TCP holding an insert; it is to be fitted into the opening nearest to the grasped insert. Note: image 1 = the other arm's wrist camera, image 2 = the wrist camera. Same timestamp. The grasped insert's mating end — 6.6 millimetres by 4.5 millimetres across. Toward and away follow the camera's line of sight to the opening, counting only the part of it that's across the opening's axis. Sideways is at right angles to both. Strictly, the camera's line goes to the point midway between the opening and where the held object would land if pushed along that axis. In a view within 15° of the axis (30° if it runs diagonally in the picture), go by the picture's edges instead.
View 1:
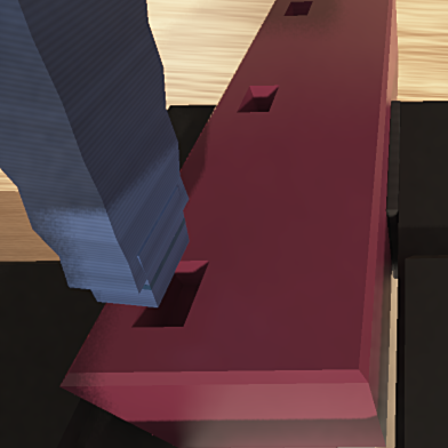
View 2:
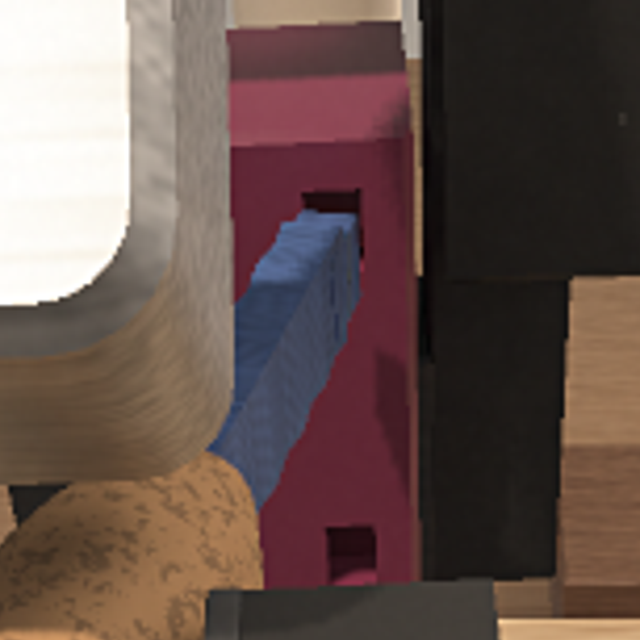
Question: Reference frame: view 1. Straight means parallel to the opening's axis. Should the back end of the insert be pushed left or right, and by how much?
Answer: Left, 10.4°
